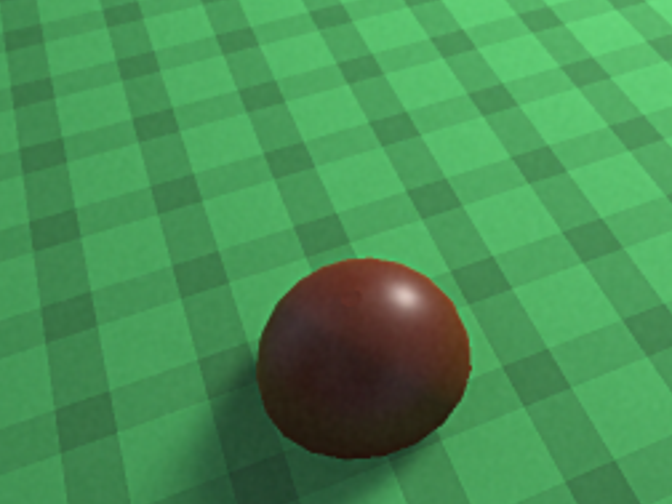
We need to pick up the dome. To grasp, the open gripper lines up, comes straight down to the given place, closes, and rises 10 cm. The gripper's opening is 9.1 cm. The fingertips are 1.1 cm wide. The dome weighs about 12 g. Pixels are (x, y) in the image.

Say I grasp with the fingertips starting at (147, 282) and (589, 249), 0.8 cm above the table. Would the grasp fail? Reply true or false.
true
